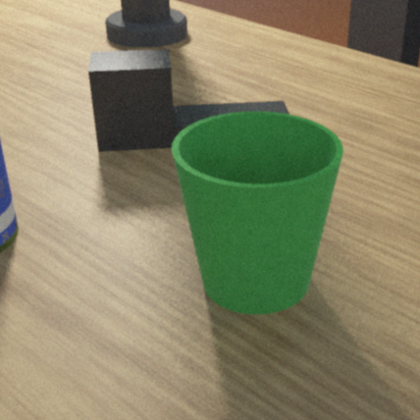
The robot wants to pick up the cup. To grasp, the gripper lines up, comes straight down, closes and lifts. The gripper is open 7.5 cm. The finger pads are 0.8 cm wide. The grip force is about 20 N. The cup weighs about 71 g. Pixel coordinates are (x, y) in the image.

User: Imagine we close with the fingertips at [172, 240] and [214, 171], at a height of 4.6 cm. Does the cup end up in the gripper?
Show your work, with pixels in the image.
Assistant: Way in: clear.
The fingers overlap it by 3.9 cm from their tips.
They meet a corner or a slope.
That's too steep for friction to hold.
Answer: No
